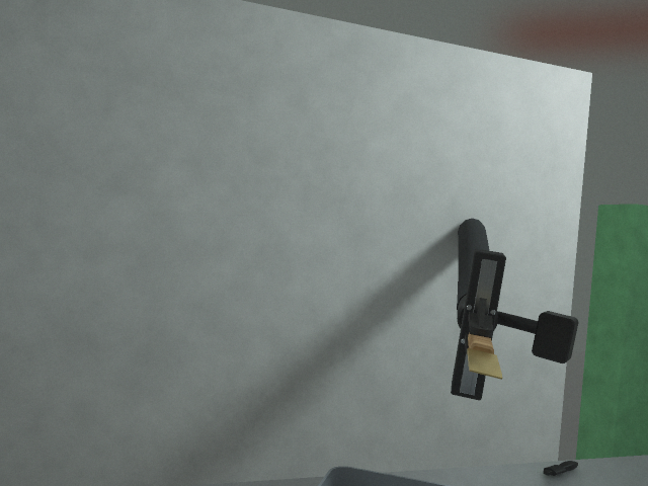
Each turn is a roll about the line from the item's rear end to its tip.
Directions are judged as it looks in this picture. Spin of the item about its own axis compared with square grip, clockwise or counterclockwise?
Clockwise
